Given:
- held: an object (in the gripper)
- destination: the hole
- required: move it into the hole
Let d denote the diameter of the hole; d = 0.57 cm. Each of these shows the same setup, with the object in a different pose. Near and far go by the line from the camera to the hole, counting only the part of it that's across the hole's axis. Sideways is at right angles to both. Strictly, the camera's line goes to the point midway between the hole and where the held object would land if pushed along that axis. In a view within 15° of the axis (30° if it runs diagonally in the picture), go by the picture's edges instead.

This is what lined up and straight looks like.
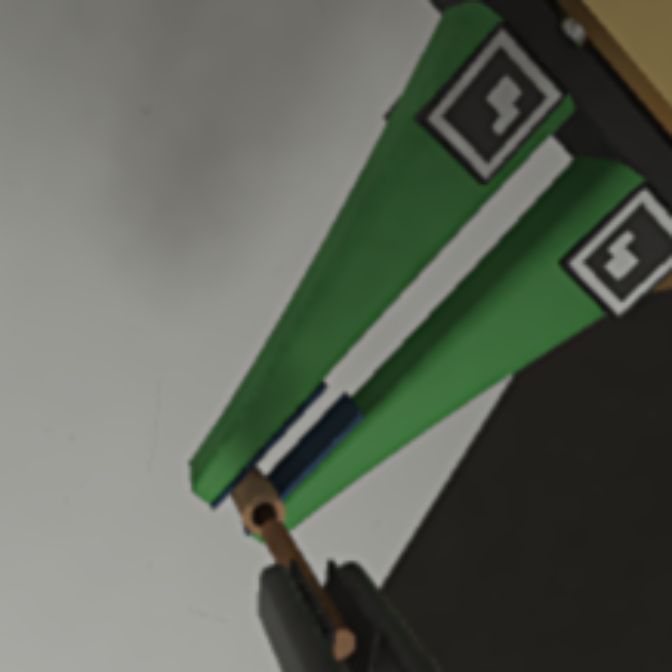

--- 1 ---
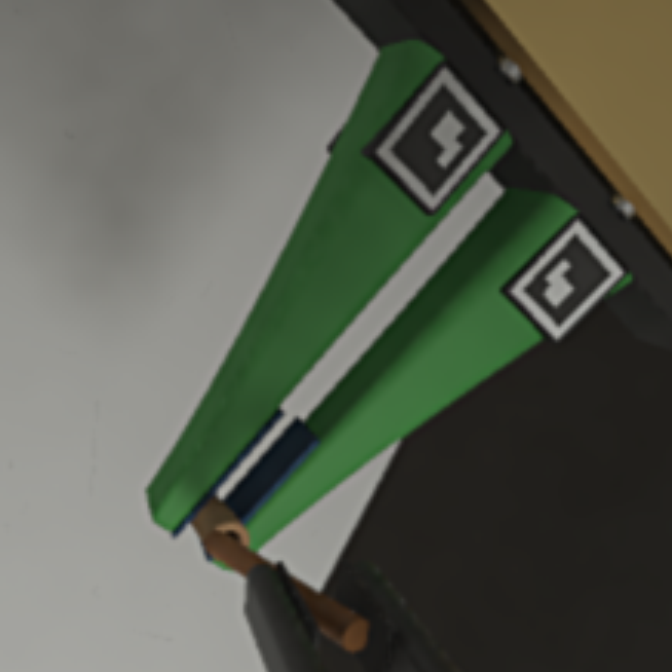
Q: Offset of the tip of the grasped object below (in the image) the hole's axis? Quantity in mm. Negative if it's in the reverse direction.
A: -3
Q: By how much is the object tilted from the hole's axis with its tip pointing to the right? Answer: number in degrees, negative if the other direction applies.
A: -13.0
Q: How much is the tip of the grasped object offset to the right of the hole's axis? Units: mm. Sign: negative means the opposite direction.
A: -5
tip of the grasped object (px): x=215, y=542
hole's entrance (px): x=229, y=543

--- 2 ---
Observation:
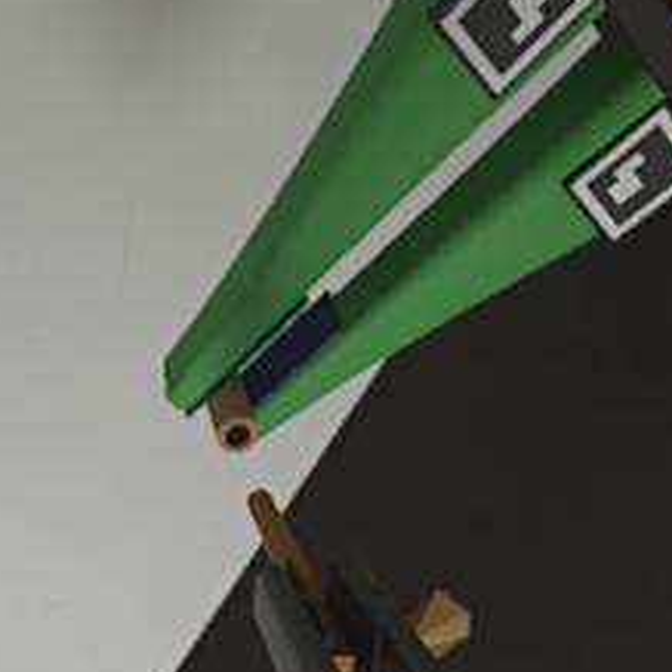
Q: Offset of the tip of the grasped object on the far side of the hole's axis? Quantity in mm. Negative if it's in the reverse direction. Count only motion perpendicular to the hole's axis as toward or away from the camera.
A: 1
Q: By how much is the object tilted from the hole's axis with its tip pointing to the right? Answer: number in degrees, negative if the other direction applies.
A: -4.5
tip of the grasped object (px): x=258, y=499
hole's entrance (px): x=238, y=436

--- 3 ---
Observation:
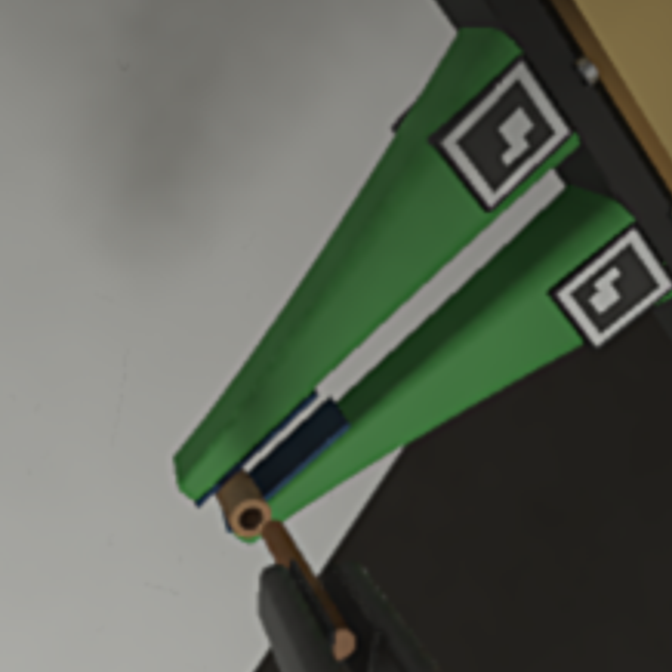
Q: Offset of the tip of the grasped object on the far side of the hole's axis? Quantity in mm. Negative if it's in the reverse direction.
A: -2
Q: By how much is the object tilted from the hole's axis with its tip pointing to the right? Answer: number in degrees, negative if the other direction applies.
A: 1.0
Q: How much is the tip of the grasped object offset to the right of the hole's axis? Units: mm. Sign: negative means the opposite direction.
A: 3
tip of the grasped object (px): x=273, y=531
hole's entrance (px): x=251, y=519

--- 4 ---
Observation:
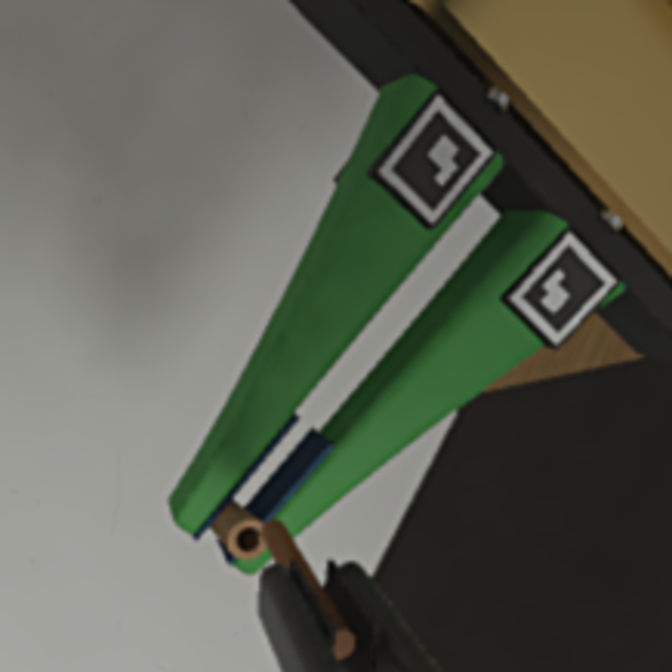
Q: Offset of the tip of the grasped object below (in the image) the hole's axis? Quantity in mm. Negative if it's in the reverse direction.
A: -5
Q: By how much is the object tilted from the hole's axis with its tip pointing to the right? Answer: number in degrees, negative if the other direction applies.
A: 4.7
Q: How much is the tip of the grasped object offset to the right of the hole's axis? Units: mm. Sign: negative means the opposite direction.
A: 1
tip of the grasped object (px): x=273, y=531
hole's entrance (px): x=248, y=539

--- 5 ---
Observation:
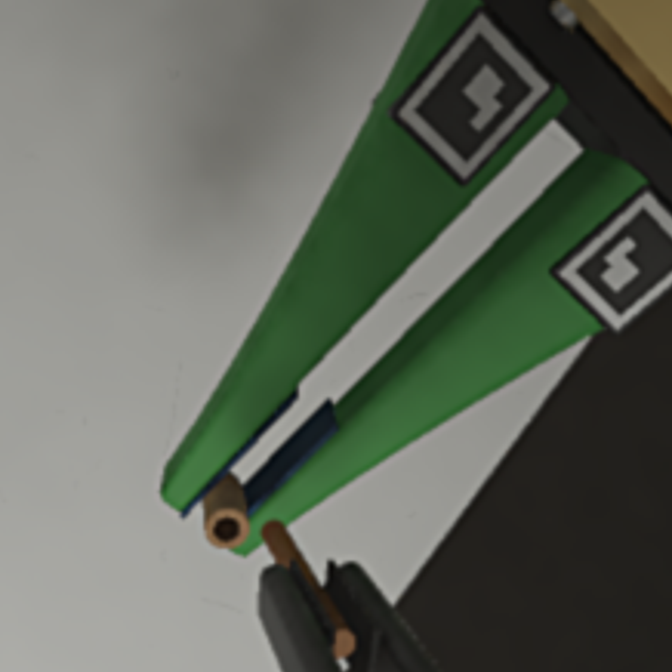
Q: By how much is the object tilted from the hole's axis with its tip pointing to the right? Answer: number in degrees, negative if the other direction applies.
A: -6.2
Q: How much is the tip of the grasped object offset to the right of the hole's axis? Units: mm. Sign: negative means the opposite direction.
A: 9
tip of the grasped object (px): x=273, y=531
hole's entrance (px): x=226, y=529

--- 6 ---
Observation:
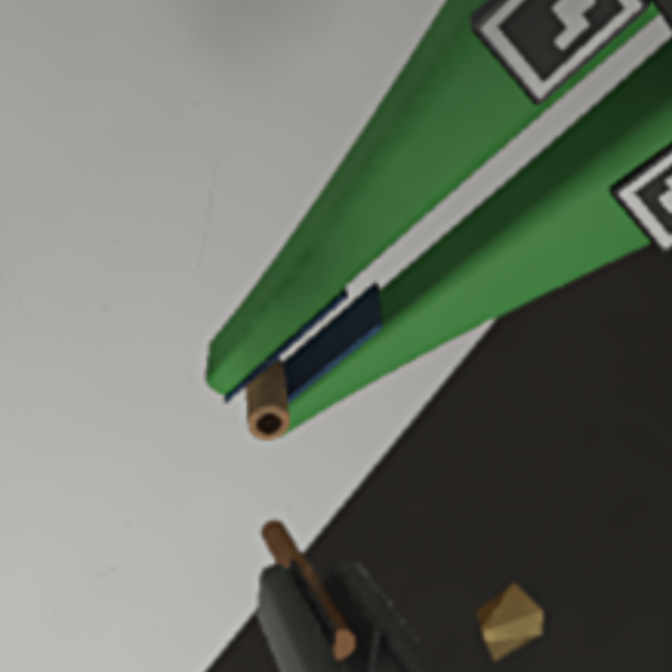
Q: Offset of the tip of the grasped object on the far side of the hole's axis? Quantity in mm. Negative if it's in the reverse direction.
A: 6
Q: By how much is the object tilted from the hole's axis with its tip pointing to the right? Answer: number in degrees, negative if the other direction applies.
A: -10.0
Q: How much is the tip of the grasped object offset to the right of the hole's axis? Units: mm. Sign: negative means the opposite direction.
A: -1
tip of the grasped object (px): x=273, y=531
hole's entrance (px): x=268, y=424

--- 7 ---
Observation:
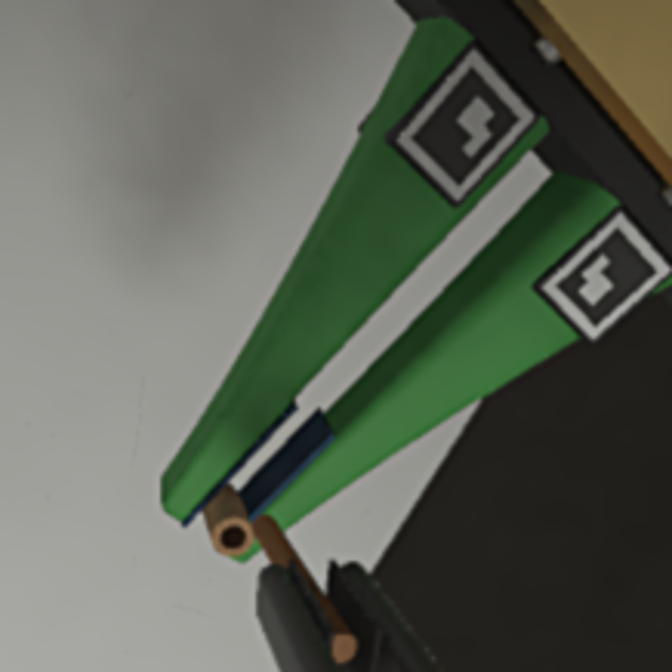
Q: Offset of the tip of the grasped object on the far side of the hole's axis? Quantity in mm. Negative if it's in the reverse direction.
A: -2
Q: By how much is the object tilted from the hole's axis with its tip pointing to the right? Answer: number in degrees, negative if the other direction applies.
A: -2.8
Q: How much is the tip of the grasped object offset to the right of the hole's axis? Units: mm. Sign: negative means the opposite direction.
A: 7
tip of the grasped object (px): x=263, y=526
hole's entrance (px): x=233, y=537
